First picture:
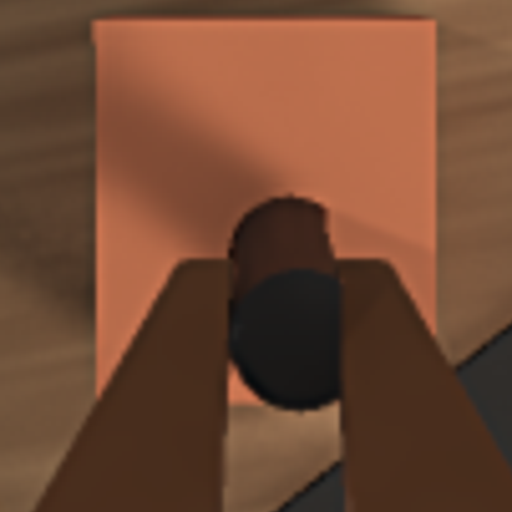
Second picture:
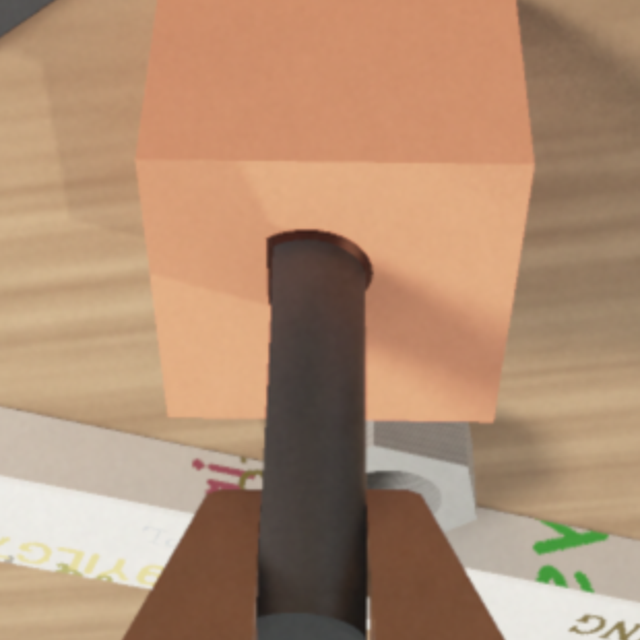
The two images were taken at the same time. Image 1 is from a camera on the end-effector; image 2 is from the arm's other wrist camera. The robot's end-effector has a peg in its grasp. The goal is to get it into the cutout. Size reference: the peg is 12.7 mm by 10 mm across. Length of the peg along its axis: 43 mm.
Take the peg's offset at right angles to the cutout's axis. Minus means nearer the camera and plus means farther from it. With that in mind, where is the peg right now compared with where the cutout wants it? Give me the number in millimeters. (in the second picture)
+1 mm
